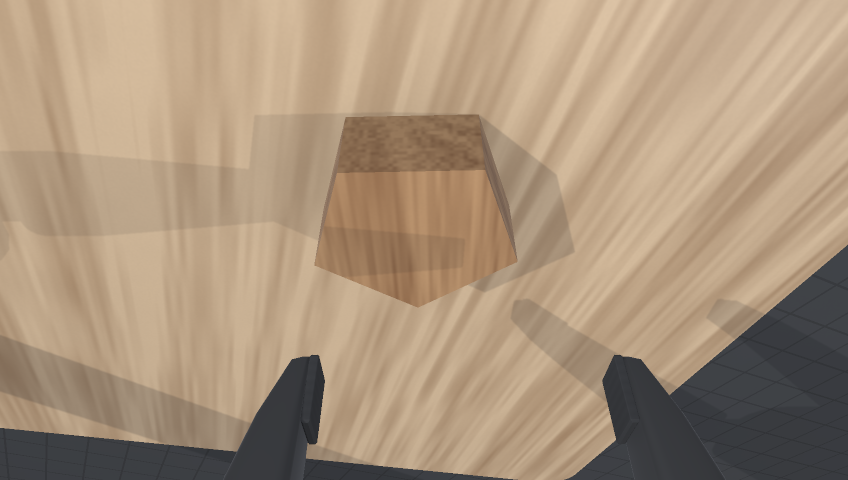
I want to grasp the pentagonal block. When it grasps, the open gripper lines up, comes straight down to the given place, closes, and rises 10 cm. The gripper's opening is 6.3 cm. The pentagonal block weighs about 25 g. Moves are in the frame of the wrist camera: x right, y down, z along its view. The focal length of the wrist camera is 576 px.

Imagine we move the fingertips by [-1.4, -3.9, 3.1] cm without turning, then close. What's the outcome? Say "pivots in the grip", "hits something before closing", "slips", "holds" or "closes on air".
holds

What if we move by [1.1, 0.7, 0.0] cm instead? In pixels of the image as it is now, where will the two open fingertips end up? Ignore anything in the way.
[371, 400] and [655, 400]

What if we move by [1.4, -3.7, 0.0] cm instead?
[384, 197] and [668, 198]
